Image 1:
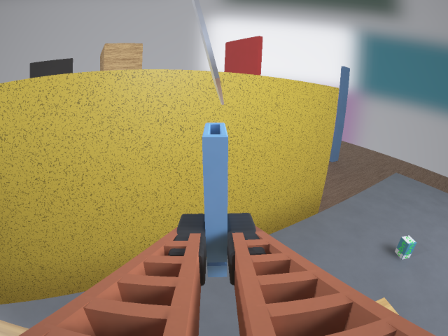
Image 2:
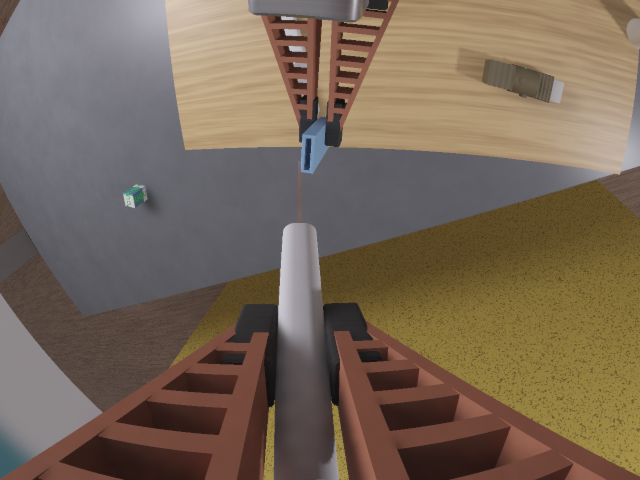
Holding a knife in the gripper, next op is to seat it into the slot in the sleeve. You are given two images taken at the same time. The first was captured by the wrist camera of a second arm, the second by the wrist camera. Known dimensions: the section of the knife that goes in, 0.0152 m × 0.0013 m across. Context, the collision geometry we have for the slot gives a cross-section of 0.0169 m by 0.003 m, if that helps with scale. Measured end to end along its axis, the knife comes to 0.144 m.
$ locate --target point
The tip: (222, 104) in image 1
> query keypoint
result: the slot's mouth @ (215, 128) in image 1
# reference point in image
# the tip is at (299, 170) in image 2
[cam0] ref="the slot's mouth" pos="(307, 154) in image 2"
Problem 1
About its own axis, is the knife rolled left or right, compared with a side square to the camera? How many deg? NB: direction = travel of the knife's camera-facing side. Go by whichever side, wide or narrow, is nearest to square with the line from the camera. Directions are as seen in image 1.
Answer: 3 deg right
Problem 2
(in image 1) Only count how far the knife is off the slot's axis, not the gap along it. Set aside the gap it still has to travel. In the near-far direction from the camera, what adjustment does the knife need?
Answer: Move it nearer the camera.
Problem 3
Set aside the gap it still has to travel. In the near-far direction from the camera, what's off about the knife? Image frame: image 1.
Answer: It's too far from the camera.
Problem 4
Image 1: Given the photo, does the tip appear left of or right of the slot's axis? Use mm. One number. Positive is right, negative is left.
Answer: 2
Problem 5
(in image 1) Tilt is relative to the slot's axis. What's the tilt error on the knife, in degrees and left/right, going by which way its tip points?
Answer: 14° right
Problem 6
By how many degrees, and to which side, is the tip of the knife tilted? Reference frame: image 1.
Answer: 14° to the right
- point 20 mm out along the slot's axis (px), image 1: (214, 58)
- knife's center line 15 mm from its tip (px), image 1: (210, 57)
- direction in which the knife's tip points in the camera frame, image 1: [0.24, 0.91, 0.33]
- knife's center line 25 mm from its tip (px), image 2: (299, 191)
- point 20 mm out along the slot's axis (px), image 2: (297, 167)
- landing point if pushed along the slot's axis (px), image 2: (302, 165)
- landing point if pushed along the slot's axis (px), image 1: (222, 124)
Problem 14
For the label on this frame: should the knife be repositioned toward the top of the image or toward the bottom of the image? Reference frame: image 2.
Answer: Top
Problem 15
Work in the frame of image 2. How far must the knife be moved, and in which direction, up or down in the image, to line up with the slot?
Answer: 6 mm up
